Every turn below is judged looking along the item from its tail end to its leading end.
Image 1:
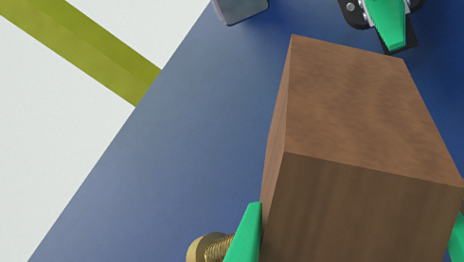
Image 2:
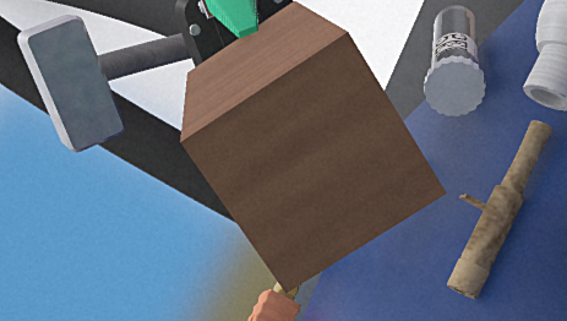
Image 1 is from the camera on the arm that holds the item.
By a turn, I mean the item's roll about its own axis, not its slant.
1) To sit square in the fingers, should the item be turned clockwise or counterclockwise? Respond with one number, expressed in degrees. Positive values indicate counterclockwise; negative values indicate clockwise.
12
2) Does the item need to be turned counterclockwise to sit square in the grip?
yes
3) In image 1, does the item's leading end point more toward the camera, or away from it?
away
